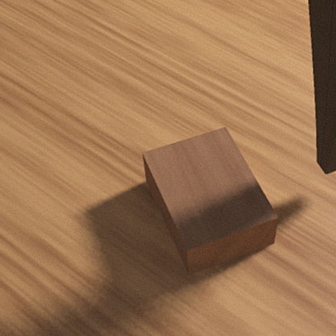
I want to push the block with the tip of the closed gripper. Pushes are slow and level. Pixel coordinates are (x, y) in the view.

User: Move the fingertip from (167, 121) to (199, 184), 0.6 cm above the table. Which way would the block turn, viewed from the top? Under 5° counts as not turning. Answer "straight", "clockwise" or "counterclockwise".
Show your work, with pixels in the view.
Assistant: In the view, it goes mostly down.
The center of mass is at (207, 197). Projected to the push's height, it's at (207, 202).
The push's line passes through the center of mass.
Pushing down, through the center of mass, slides it with almost no turn.
Answer: straight
